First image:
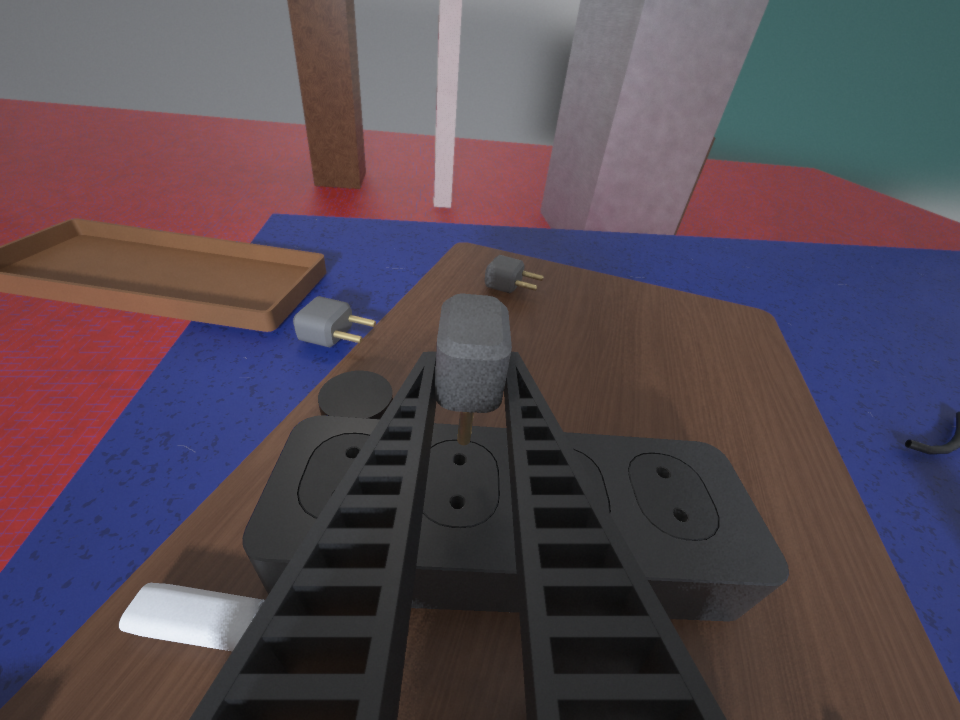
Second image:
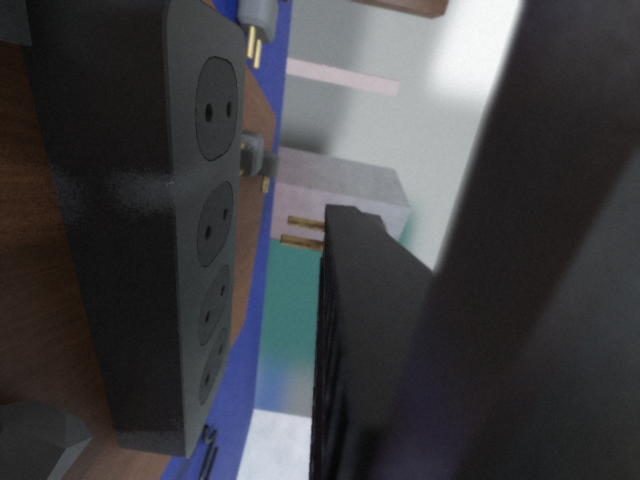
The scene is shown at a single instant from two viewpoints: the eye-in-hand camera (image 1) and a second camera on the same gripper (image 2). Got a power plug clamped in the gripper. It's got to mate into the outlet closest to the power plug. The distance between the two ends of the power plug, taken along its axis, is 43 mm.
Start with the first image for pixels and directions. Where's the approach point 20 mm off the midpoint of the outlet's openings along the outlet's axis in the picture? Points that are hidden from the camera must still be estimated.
[462, 445]
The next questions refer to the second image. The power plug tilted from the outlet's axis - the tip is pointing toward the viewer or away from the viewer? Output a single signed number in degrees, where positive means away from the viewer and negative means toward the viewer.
0
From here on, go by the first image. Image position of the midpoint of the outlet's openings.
[458, 479]
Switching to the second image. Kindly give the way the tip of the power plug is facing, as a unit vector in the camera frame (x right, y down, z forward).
[-0.98, -0.18, -0.04]
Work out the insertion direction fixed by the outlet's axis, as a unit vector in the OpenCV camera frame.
[-0.98, -0.18, -0.04]
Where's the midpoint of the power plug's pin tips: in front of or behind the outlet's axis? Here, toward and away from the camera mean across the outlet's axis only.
behind
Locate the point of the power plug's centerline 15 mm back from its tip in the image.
[319, 235]
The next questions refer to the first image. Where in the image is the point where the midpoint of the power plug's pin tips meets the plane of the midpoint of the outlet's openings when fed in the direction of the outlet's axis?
[459, 466]
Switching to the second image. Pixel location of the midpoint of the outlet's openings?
[217, 222]
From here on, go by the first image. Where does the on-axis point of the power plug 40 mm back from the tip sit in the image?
[474, 326]
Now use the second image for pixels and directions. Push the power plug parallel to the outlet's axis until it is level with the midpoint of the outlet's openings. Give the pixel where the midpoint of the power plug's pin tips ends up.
[222, 217]
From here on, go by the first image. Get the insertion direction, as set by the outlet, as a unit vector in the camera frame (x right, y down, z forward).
[-0.10, 0.77, 0.62]
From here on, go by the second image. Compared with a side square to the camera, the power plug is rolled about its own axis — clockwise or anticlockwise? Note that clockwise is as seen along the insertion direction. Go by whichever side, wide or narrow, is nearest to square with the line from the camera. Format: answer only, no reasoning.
anticlockwise
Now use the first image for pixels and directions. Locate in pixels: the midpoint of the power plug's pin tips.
[464, 420]
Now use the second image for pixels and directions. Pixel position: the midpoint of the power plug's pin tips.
[284, 228]
